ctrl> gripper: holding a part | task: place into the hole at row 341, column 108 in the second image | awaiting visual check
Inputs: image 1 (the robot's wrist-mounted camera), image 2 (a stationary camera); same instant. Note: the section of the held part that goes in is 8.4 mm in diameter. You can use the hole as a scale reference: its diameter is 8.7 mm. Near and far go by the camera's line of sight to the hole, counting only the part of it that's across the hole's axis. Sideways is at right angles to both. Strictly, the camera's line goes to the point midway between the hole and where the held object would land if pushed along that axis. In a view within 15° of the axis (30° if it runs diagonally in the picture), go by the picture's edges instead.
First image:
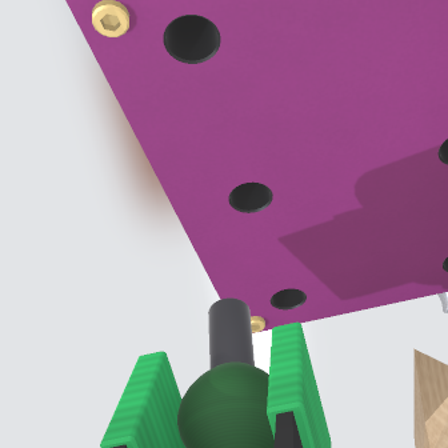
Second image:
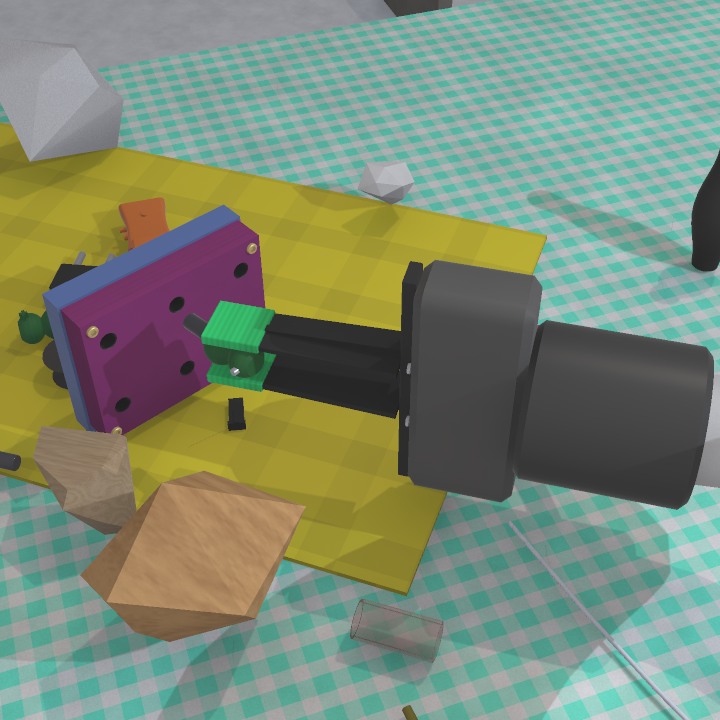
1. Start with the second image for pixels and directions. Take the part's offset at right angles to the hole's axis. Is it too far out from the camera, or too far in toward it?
Too far out from the camera, 7.6 mm.
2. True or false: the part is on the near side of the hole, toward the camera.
False
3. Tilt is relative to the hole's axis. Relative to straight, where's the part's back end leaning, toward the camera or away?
It's leaning away from the camera.
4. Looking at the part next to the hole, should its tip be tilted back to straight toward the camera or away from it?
Its tip should be tilted back away from the camera.
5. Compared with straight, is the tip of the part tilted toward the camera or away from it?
The tip is tilted 3° toward the camera.
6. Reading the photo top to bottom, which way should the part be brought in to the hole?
Toward the bottom
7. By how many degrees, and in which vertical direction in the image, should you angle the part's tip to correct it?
5° up
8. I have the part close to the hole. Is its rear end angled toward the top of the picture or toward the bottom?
Top
